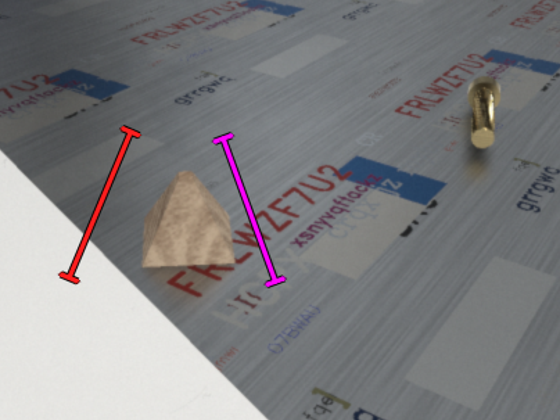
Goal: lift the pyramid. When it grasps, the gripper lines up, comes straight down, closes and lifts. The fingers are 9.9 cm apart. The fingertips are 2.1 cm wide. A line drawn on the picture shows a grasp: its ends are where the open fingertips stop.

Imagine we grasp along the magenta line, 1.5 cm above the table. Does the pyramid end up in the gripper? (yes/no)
no
